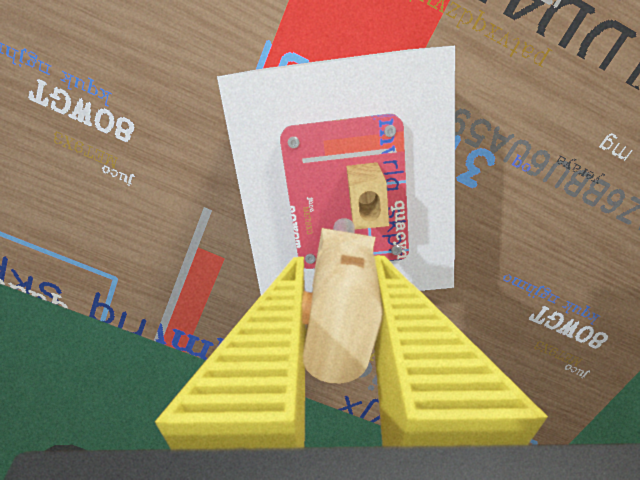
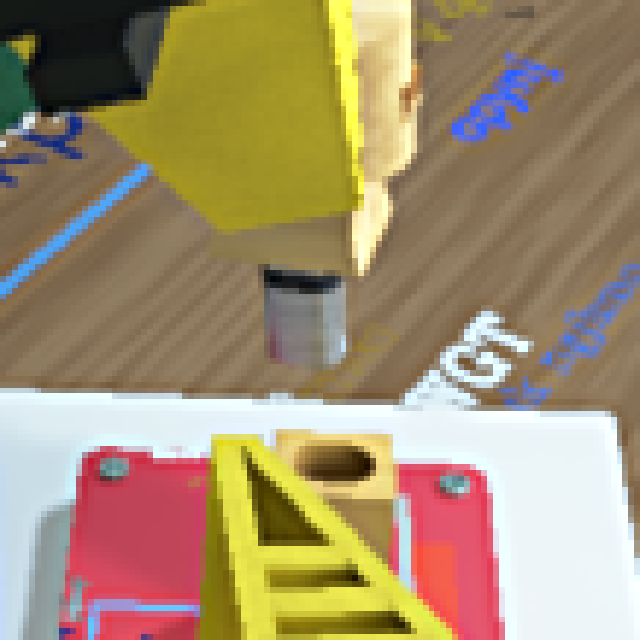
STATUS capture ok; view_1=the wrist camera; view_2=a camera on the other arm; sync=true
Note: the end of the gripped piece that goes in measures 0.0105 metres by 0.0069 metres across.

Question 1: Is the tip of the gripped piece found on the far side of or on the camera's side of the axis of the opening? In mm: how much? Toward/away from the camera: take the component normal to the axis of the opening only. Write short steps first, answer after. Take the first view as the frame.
The first view: tip at [343, 231], opening at [369, 206]
The second view: tip at [306, 352], opening at [333, 463]
Let g be the gap along the axis, d the offset away from the first view's camera, and s the offset to the right in the first view
s ≈ -10.4 mm
In the first view it looks 5.8 mm out along the axis: 0.33 g + 0.94 d + 0.1 s = 5.8
In the second view it looks 14.5 mm out along the axis: 0.72 g - 0.09 d - 0.69 s = 14.5
Solving: g = 10.6 mm, d = 3.5 mm
Answer: 3.5 mm to the far side
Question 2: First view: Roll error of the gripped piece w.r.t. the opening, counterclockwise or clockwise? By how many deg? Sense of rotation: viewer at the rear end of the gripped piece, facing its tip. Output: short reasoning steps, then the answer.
Across its tip, its midline runs from [333, 230] to [352, 233]
Matched to the opening, that would run from [333, 232] to [352, 230]
So it's rolled about 16° clockwise
Answer: 16 deg clockwise
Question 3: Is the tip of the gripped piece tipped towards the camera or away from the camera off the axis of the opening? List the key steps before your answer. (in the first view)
If it were straight, the gripped piece would be seen about 22° from end-on
It's seen about 28° from end-on
Its rear end leans 28 - 22 = 6° away from the camera, so its tip points towards the camera
Answer: Towards
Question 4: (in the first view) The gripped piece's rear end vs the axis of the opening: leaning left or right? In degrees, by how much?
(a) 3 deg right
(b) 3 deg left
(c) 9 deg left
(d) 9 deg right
b
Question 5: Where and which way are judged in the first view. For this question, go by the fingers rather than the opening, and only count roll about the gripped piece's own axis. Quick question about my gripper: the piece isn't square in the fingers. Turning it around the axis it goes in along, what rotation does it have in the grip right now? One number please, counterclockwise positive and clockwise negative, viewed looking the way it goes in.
-10°
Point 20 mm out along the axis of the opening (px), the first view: [375, 227]
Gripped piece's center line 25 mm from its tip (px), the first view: [342, 272]
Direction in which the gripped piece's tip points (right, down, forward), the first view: [0.06, -0.48, 0.88]
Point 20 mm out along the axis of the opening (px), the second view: [343, 350]
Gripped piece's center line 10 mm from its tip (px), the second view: [302, 292]
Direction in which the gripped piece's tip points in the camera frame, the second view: [0.13, 0.78, 0.61]
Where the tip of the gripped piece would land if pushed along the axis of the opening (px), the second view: [302, 410]
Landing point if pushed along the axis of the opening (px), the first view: [342, 220]
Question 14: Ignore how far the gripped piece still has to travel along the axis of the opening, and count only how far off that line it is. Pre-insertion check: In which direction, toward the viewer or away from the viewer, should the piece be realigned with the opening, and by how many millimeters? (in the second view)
Toward the viewer, 9.8 mm
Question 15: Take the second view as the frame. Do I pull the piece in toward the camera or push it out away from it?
Pull it in toward the camera, 9.8 mm.
